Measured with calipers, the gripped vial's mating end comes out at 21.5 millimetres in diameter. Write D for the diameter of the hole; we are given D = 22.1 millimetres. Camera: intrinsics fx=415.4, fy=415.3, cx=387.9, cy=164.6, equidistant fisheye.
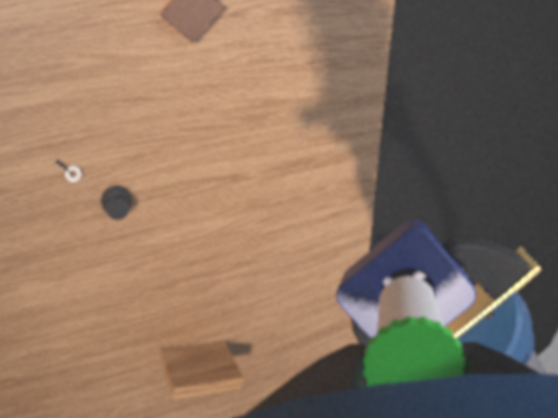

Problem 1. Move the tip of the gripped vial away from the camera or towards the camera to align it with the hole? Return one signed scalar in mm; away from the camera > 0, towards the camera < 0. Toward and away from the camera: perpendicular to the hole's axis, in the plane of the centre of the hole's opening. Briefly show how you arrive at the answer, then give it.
Leading end at (407, 302), hole at (406, 295)
Gap along the axis ≈ 11.3 mm
Pushed straight in, it lands at (406, 293)
Its miss has a component of 2.2 px towards the camera
Scale that way ≈ 2.28 px/mm
Offset = 2.2 / 2.28 = 1.0 mm
So: +1.0
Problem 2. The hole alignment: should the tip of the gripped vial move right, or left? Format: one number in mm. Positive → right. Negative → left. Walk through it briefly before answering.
Leading end at (407, 302), hole at (406, 295)
Gap along the axis ≈ 11.3 mm
Pushed straight in, it lands at (406, 293)
Its miss has a component of 0.0 px left
Scale that way ≈ 2.45 px/mm
Offset = 0.0 / 2.45 = 0.0 mm
So: 0.0
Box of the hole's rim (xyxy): [379, 269, 433, 319]
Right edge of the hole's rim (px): (433, 292)
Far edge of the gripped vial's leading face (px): (409, 324)
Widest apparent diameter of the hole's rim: 54 px
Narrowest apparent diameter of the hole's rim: 50 px
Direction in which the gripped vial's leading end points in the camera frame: [0.01, -0.02, 1.00]
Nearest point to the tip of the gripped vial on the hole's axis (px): (407, 304)
